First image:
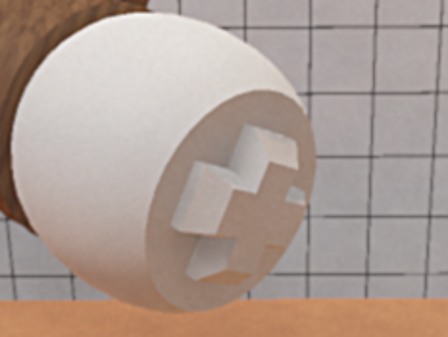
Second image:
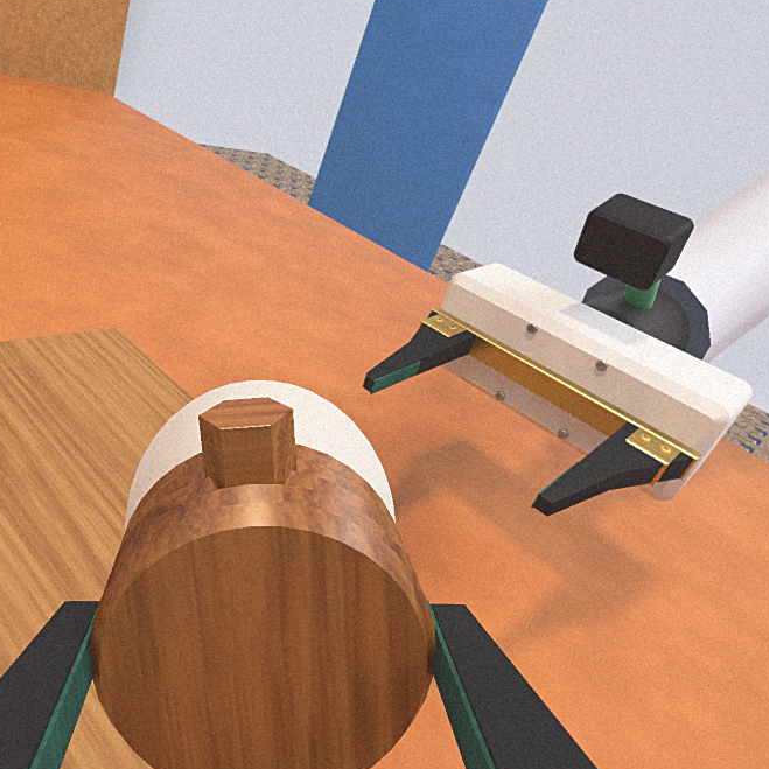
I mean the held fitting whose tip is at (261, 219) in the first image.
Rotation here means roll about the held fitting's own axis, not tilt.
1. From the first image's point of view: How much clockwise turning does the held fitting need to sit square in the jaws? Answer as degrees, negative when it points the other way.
-5
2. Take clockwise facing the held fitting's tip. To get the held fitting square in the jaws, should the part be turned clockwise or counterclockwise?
Counterclockwise
